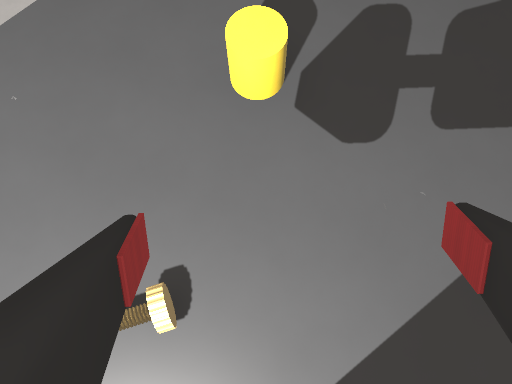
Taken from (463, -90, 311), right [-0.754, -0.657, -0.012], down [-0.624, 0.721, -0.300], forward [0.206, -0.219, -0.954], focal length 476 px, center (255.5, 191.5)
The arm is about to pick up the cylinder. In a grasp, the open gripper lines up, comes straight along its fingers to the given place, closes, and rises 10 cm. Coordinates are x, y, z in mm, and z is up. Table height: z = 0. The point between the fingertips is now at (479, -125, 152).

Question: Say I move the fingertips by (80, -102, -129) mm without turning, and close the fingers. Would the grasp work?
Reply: No.

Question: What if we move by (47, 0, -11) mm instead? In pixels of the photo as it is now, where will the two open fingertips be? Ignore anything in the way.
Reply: (66, 161) and (330, 152)

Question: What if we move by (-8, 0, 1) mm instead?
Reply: (163, 249) and (464, 238)
